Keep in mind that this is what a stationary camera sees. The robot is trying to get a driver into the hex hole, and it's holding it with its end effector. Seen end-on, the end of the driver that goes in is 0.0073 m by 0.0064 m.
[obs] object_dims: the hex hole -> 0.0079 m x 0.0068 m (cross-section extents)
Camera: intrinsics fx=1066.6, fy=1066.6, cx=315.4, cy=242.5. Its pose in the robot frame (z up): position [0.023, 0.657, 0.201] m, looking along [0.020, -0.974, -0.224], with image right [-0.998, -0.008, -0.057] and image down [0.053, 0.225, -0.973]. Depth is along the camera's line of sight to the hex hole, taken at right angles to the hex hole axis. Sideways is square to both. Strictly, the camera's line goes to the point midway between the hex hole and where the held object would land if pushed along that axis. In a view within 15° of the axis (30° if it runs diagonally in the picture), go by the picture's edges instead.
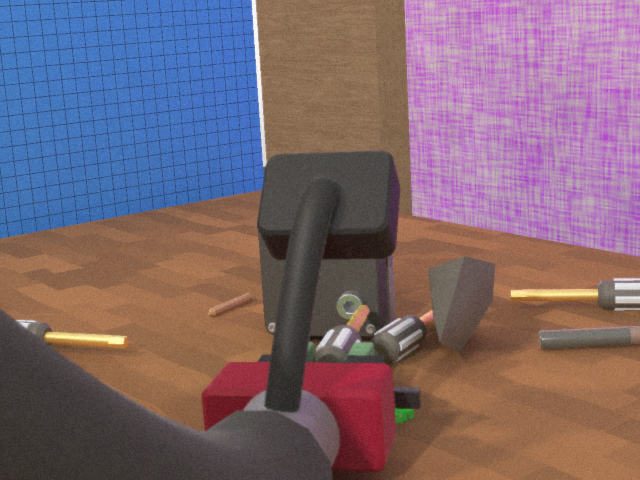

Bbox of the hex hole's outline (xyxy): [343, 301, 355, 313]
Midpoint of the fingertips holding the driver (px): (334, 356)
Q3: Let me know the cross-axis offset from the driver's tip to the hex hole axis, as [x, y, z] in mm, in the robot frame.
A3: [9.3, -2.0, -0.4]
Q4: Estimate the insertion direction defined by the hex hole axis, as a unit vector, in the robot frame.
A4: [-0.21, -0.98, 0.00]
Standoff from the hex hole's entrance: 6.8 mm
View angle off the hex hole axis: 20 deg
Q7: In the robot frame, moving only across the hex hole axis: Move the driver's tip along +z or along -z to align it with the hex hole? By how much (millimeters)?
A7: -z, 0.4 mm
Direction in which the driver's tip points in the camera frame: [0.22, -0.22, 0.95]
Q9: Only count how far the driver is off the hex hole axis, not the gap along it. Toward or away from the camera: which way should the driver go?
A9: Away from the camera
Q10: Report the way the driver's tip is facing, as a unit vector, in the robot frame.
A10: [-0.21, -0.98, -0.01]
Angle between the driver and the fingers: 1 deg
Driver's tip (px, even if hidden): (363, 310)
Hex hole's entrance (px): (349, 307)
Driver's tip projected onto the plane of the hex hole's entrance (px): (365, 306)
